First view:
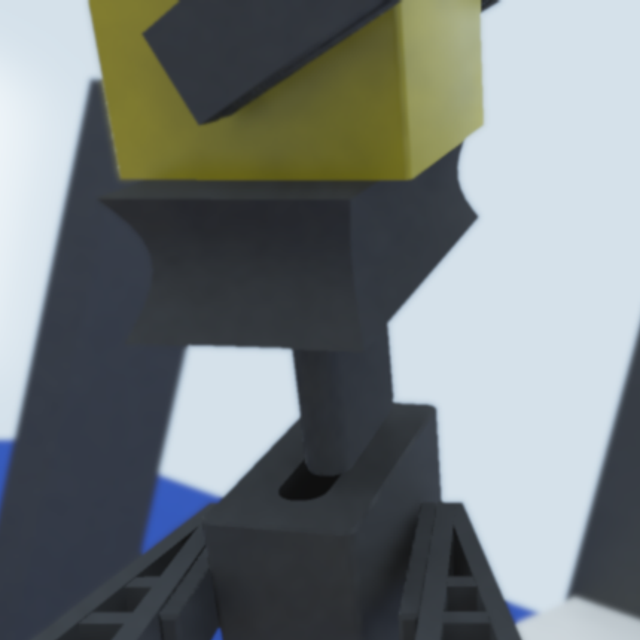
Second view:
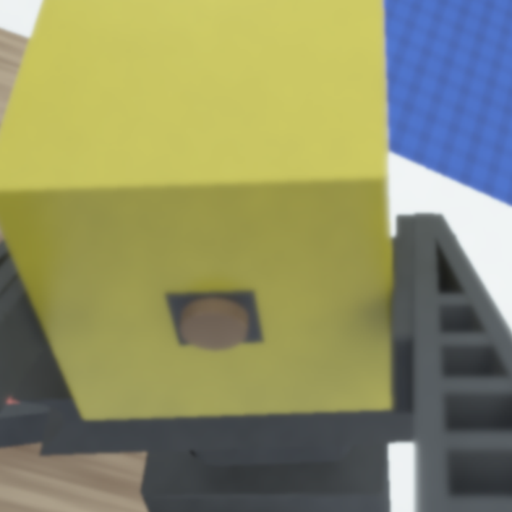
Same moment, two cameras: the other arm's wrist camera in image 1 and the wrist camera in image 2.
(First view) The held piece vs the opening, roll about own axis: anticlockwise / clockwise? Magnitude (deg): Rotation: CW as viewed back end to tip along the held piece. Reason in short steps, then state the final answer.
Across its tip, its midline runs from (333, 434) to (373, 435)
Matched to the opening, that would run from (333, 433) to (373, 436)
So it's rolled about 2° anticlockwise
Answer: anticlockwise, 2°
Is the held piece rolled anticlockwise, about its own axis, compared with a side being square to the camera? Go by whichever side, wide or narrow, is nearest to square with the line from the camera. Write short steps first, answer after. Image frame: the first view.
Across its tip, its midline runs from (333, 434) to (373, 435)
Square to the camera, that would run from (332, 437) to (374, 432)
So it's rolled about 20° clockwise
Answer: no
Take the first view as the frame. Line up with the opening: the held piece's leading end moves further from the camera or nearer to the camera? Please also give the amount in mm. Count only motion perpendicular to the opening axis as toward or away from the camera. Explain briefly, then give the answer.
The first view: tip at (353, 434), opening at (331, 455)
The second view: tip at (274, 447), opening at (267, 440)
Let g be the gap along the axis, d the offset away from the first view's camera, and s the offset to the right in the first view
s ≈ 3.1 mm
In the first view it looks 2.3 mm out along the axis: 0.91 g + 0.42 d - 0.01 s = 2.3
In the second view it looks 0.9 mm across the axis (right is positive): 0.99 d + 0.12 s = 0.9
Solving: g = 2.3 mm, d = 0.5 mm
Answer: nearer, 0.5 mm
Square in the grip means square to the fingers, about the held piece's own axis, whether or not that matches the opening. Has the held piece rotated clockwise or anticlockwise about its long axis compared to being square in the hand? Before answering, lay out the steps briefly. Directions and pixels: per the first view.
Across its tip, its midline runs from (333, 434) to (373, 435)
Square in the fingers, that would run from (333, 433) to (373, 436)
So it's rolled about 2° anticlockwise
Answer: anticlockwise
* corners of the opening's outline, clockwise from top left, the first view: (341, 416), (384, 418), (320, 502), (270, 498)
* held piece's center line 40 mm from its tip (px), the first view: (322, 117)
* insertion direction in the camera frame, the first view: [0.03, 0.91, 0.42]
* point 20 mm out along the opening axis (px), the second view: (253, 372)
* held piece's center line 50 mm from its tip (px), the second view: (234, 250)
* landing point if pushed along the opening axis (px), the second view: (275, 455)
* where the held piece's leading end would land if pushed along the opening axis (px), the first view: (355, 451)
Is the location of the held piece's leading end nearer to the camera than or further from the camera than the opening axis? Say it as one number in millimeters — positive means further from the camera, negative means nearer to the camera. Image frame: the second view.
-3.0
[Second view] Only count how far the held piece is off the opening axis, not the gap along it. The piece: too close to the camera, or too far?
Too close
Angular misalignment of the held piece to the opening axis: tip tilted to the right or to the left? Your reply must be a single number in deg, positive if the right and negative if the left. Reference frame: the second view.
0
